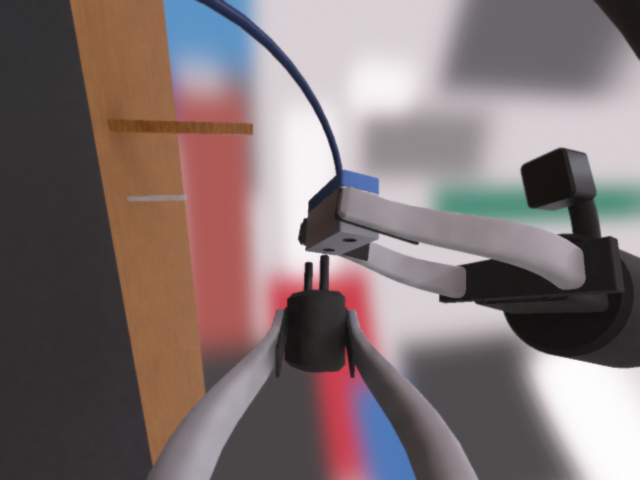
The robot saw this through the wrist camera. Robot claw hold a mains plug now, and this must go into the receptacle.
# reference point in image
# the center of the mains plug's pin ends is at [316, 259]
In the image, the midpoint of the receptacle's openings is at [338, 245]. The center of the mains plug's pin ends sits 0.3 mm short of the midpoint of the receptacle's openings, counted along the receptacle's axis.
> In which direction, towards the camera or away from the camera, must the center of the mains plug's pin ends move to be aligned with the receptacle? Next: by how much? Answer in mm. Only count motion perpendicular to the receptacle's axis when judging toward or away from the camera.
Towards, 27 mm
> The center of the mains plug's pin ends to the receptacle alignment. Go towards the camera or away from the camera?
Towards
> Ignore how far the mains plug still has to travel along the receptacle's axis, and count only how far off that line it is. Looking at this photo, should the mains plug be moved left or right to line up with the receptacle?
It should be moved right.
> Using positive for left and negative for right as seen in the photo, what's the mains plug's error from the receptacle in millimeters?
+9 mm
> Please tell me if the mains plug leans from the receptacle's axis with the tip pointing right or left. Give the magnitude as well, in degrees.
Left, 2 degrees
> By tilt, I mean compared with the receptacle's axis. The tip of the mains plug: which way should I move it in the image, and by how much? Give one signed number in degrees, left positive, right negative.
-2°
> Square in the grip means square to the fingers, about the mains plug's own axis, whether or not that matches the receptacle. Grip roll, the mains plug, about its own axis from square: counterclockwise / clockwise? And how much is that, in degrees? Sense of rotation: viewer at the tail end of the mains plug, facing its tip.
Clockwise, 24 degrees
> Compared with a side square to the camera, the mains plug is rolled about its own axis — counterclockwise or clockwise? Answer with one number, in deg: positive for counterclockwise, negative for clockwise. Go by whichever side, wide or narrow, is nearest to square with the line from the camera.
-23
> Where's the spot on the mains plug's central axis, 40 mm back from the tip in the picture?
[314, 345]
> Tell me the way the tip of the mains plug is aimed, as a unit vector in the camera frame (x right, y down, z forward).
[0.02, -0.97, 0.26]
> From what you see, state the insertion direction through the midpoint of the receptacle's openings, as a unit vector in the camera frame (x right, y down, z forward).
[0.05, -0.96, 0.26]
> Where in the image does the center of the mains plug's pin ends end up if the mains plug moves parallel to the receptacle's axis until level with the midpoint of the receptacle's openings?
[316, 258]
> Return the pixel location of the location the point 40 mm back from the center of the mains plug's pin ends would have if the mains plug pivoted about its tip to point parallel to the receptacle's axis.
[311, 345]
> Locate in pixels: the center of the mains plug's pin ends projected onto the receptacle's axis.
[338, 246]
